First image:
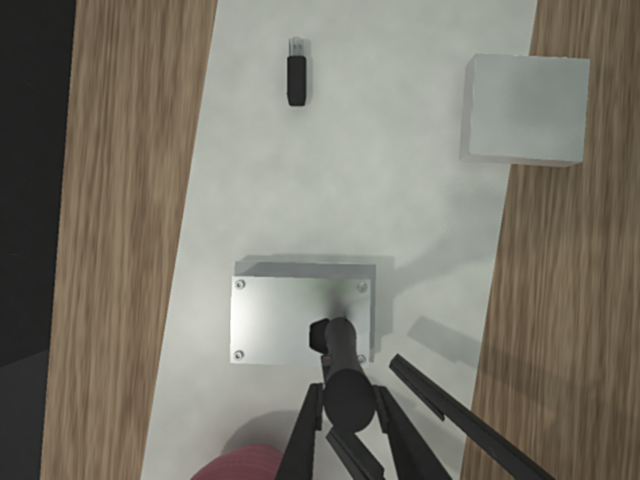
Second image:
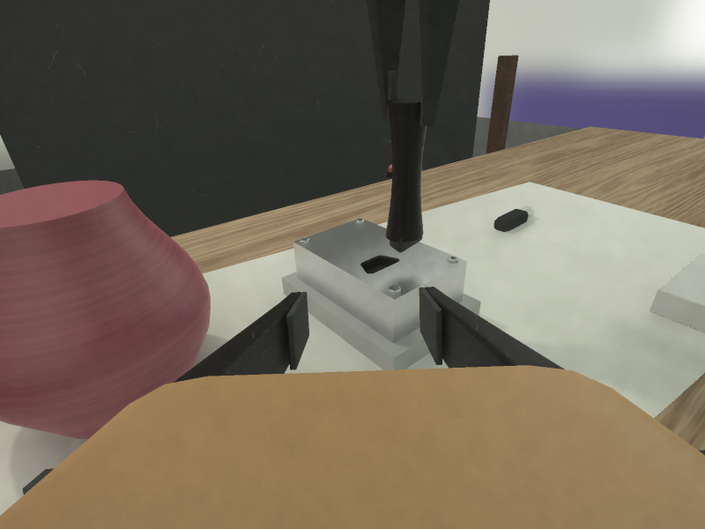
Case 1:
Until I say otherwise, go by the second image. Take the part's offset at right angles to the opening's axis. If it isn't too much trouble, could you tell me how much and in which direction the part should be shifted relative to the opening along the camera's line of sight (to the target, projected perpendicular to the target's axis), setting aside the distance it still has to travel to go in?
4.0 mm away from the camera
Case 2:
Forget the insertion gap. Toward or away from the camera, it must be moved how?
Away from the camera
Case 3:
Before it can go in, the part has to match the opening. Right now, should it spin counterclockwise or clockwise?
clockwise
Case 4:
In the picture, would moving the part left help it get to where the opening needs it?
Yes
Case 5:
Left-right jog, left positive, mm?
14.4 mm
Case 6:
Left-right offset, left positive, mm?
-14.4 mm
